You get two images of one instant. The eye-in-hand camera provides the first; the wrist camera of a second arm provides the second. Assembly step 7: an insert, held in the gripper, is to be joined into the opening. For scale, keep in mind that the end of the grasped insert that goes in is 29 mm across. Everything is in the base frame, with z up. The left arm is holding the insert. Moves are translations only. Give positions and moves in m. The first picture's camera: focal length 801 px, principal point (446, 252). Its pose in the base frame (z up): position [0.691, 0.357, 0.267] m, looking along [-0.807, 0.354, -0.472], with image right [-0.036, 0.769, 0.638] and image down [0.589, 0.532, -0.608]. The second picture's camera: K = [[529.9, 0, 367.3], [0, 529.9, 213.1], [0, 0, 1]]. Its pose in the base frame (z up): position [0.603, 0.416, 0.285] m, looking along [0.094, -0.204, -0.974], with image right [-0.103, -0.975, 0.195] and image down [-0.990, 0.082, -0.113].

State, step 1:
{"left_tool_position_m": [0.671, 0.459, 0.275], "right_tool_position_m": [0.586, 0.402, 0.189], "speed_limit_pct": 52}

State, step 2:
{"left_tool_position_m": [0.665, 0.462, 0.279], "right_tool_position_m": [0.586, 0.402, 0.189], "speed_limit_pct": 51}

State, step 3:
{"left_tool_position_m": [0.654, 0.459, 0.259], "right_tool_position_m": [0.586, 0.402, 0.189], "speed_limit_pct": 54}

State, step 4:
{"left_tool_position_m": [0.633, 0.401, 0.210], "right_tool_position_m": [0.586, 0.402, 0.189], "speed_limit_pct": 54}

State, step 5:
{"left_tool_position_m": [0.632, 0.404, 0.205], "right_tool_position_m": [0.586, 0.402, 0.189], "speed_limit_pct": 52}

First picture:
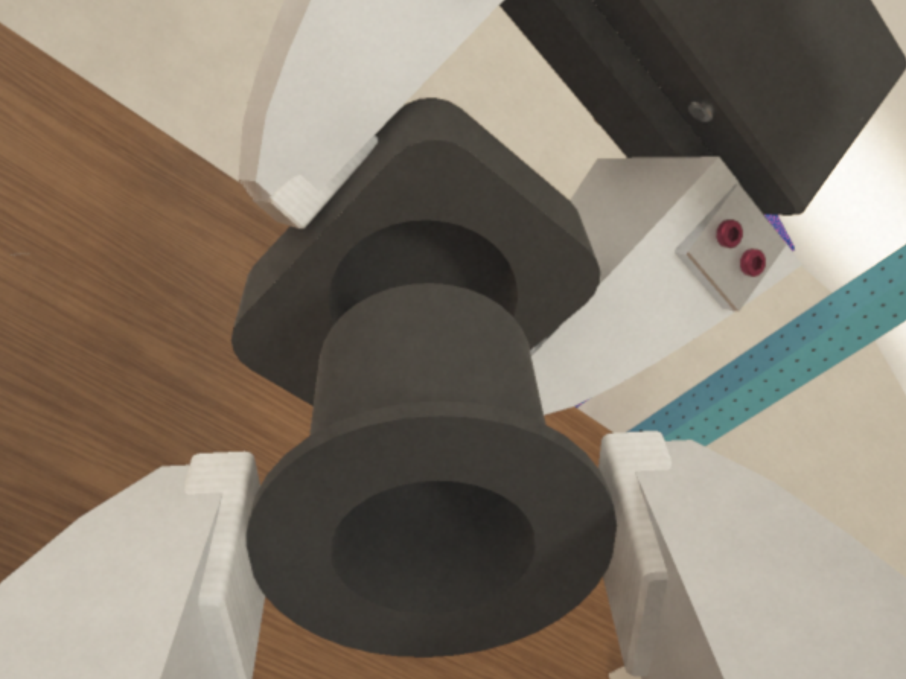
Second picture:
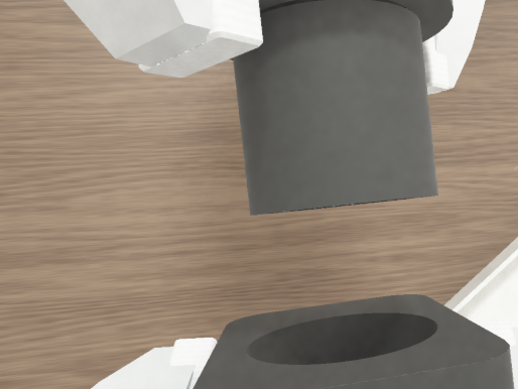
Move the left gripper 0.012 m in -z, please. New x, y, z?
[0.632, 0.404, 0.193]
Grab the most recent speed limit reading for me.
52%
